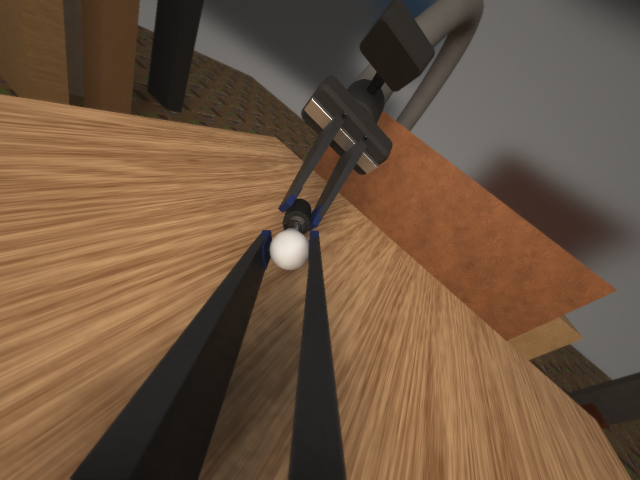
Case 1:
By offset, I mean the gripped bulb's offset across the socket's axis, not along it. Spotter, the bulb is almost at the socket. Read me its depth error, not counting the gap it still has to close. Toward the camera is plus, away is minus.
+2.4 mm
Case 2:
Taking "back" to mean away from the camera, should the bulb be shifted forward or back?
back
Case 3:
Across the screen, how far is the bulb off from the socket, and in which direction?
2.3 mm to the left
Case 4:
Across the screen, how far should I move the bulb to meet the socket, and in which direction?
2.3 mm to the right
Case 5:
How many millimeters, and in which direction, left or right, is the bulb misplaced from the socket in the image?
2.3 mm, left
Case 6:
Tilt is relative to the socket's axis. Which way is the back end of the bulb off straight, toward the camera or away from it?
Away from the camera, by 5°.
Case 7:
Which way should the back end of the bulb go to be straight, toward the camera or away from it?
Toward the camera, by 5°.
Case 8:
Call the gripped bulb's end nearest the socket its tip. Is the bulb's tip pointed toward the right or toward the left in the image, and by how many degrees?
Toward the left, 3°
